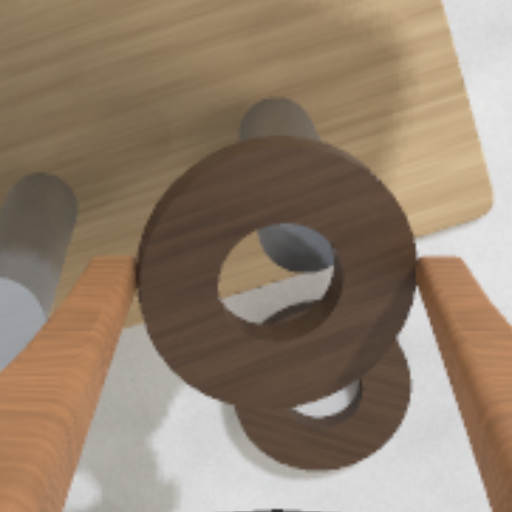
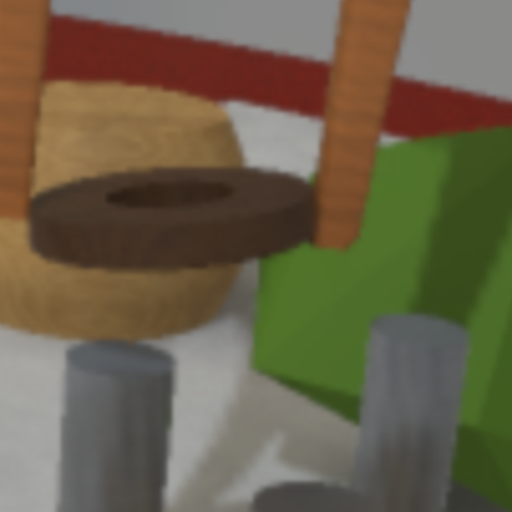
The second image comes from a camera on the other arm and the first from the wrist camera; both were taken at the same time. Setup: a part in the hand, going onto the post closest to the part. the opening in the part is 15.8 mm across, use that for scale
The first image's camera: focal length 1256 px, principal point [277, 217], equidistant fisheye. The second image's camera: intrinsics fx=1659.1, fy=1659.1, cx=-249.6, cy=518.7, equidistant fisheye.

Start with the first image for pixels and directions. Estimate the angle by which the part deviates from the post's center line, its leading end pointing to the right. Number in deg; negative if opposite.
-6

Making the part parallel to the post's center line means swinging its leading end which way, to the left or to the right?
Right

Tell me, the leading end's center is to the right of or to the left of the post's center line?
Left

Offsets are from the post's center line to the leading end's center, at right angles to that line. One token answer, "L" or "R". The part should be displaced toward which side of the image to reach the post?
R

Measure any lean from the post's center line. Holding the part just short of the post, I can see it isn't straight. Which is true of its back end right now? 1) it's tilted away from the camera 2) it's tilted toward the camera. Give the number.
1

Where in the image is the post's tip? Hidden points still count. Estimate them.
[306, 226]

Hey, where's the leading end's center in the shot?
[273, 268]

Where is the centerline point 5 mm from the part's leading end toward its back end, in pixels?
[281, 283]

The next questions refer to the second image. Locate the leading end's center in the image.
[173, 235]

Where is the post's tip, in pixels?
[120, 358]

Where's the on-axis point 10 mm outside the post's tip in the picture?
[125, 280]

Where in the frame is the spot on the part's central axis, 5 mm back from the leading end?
[170, 195]

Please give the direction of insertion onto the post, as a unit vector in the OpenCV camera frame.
[0.02, 0.90, 0.43]

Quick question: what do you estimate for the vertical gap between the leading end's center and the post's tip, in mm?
15.6

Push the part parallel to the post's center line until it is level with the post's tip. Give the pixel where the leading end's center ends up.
[164, 356]

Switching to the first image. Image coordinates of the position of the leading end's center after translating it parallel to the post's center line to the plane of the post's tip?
[265, 232]

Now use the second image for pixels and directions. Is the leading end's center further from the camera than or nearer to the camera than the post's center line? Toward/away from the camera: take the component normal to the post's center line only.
Further

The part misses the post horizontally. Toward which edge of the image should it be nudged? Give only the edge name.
left

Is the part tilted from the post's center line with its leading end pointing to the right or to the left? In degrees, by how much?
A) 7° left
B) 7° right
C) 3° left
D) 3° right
B

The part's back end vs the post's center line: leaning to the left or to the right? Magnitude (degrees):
7° left

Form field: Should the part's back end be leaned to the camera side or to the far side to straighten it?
The back end should be leaned 2° to the camera side.
